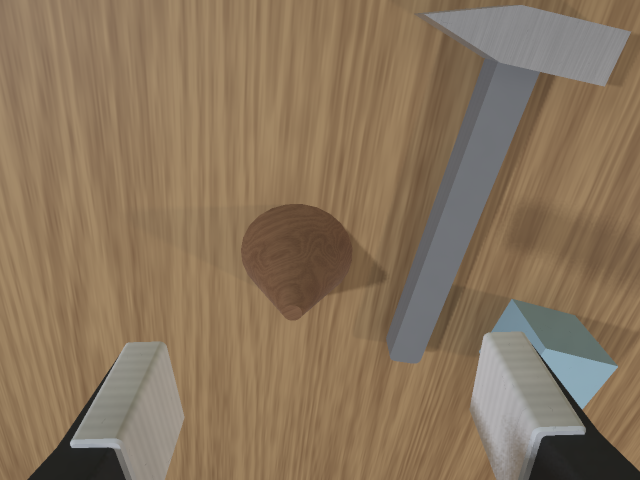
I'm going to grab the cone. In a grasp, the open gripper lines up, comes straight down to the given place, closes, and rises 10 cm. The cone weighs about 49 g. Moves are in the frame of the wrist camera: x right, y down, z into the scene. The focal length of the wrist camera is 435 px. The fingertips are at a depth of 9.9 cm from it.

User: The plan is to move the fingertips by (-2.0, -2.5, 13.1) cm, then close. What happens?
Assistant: It slips out of the fingers as they lift.

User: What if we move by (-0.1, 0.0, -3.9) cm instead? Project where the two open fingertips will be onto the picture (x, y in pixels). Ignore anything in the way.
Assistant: (76, 472) and (568, 459)

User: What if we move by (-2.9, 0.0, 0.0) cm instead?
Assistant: (47, 381) and (345, 373)

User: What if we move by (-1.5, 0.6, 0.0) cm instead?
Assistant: (112, 409) and (411, 401)
